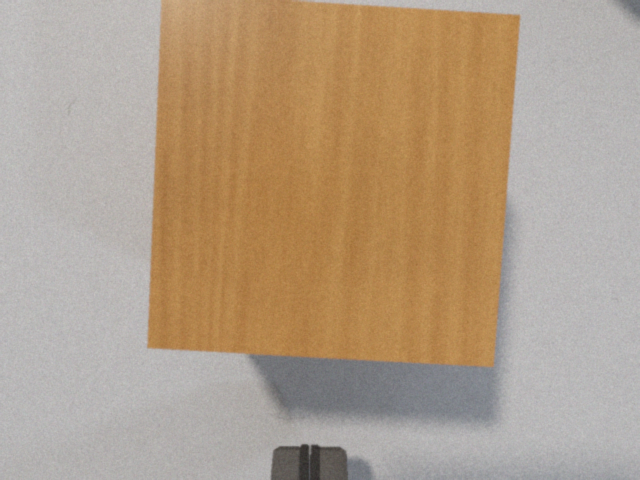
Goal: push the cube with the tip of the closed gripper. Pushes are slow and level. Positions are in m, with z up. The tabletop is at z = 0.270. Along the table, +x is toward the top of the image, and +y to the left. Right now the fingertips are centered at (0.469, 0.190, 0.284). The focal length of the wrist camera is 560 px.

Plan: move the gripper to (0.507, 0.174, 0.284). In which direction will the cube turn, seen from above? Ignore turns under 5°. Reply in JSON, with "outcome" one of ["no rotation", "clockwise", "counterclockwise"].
{"outcome": "counterclockwise"}

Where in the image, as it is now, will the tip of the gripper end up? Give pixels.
(386, 271)

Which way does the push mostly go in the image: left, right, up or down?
up

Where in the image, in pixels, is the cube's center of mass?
(327, 189)

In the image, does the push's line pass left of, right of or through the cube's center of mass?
Right of it
